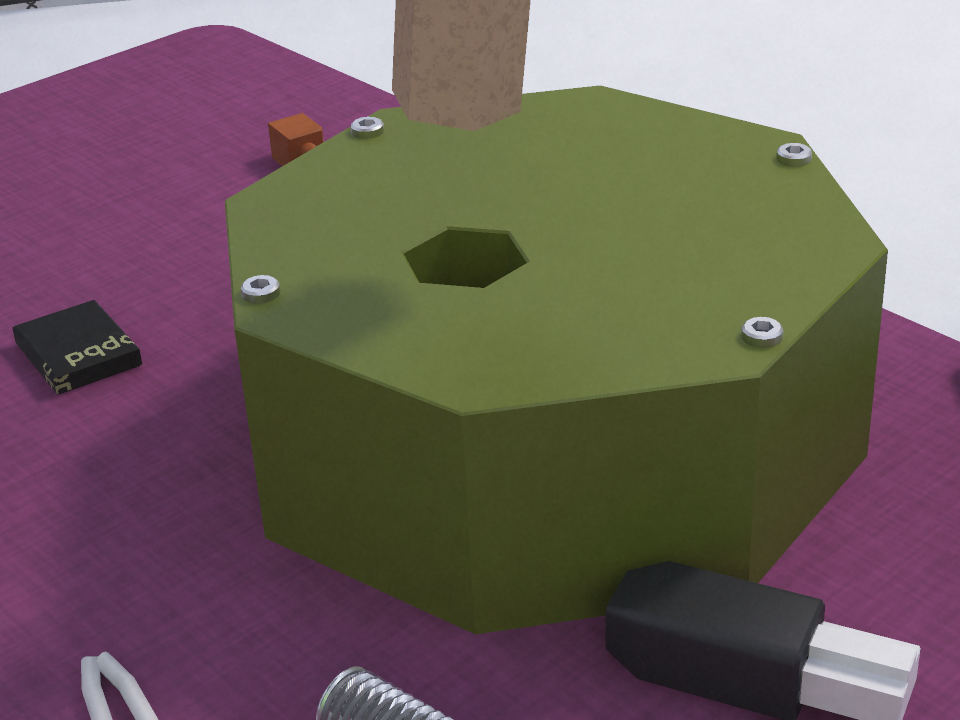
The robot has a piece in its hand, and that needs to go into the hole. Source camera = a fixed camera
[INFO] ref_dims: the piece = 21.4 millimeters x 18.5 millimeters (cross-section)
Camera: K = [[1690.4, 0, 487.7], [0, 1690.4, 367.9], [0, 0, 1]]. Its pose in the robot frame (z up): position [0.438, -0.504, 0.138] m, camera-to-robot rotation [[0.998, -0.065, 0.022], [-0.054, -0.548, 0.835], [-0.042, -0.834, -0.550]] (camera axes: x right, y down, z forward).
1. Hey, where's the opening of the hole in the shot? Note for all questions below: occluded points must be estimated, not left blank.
[464, 256]
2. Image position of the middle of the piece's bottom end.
[455, 100]
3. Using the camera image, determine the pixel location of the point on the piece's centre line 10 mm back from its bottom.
[459, 43]
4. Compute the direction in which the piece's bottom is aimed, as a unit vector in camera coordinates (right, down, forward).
[-0.07, 0.82, 0.57]
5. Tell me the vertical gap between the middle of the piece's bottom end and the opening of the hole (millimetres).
29
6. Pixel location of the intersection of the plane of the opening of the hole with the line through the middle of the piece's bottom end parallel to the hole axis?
[464, 256]
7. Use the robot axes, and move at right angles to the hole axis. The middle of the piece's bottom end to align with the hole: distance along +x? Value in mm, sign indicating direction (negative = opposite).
0
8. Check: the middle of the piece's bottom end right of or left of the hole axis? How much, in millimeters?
0 mm
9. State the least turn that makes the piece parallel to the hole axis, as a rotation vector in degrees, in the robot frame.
[-2, -6, 0]
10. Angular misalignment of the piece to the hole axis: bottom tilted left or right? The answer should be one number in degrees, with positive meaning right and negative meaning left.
-6
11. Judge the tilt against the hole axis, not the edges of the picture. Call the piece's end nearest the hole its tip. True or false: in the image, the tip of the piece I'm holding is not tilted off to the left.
False
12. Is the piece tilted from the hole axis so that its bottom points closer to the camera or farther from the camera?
farther
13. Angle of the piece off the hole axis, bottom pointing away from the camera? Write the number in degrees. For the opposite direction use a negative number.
2
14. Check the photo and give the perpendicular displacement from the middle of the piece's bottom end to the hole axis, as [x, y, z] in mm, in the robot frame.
[0.0, 0.0, 0.0]
